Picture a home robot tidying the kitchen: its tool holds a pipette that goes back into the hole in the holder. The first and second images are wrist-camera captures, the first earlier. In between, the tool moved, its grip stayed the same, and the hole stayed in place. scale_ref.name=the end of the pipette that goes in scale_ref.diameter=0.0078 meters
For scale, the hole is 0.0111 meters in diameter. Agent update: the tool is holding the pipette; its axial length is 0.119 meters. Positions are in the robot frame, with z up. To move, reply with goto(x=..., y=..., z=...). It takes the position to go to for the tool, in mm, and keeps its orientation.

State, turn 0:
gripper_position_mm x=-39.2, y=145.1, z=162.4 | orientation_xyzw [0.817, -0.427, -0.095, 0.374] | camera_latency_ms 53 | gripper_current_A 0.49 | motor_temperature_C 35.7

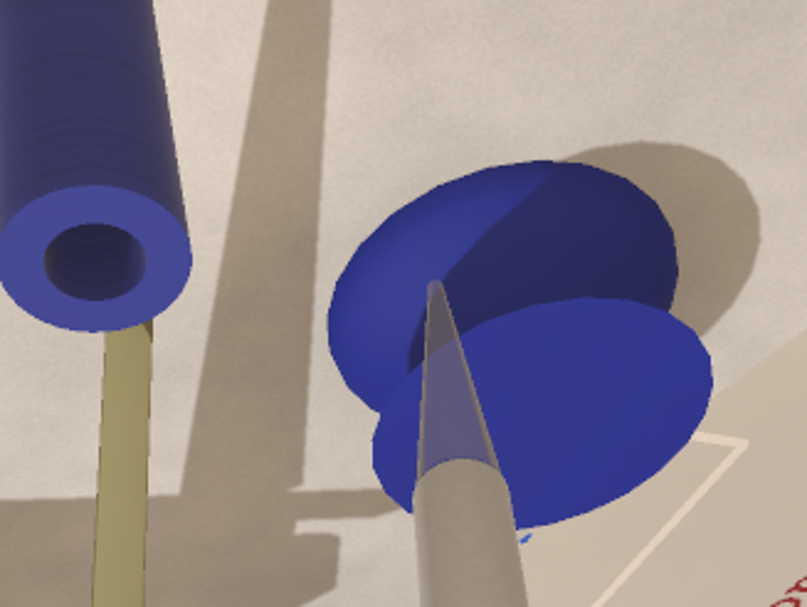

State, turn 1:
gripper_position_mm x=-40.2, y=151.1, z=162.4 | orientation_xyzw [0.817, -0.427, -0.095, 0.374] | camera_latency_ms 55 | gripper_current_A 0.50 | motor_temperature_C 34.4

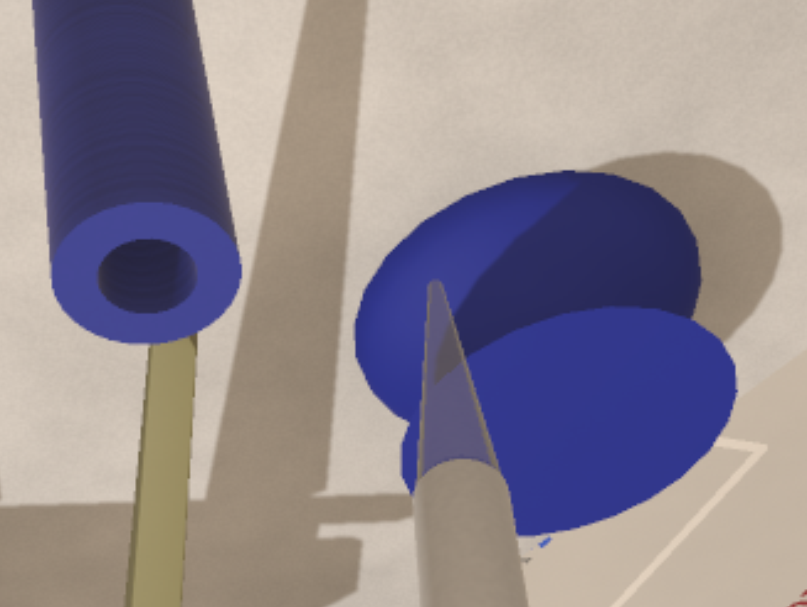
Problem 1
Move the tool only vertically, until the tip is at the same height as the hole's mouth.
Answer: goto(x=-40.2, y=151.1, z=154.6)
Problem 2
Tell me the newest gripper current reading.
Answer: 0.50 A
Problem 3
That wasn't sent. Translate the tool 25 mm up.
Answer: goto(x=-40.2, y=151.1, z=187.4)
